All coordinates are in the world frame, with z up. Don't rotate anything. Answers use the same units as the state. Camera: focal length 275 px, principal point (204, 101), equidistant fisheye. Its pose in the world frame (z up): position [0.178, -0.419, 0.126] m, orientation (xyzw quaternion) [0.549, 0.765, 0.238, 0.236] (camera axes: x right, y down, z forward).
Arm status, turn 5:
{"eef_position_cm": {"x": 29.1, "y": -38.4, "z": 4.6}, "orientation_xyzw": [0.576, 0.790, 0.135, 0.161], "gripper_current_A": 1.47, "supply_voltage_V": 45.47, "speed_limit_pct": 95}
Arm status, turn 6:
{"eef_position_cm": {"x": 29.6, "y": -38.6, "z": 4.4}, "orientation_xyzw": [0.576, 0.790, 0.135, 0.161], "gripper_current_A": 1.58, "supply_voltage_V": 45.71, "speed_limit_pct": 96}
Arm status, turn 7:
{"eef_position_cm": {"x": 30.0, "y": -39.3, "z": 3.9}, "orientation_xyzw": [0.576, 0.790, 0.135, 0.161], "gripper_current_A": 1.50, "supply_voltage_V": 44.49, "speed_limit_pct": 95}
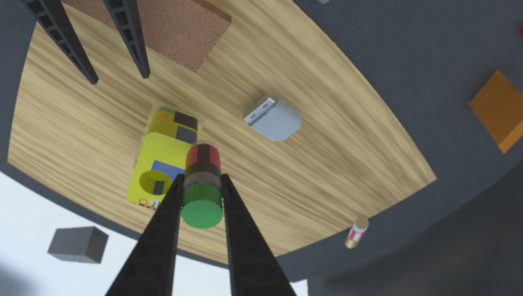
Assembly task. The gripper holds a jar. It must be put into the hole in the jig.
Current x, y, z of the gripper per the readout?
{"x": 30.0, "y": -39.3, "z": 3.9}

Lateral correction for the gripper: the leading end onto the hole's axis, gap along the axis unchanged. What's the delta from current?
{"x": 3.6, "y": -2.3, "z": 1.0}

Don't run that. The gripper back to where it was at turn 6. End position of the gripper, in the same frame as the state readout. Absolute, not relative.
{"x": 29.6, "y": -38.6, "z": 4.4}

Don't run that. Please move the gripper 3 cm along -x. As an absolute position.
{"x": 27.0, "y": -39.3, "z": 3.9}
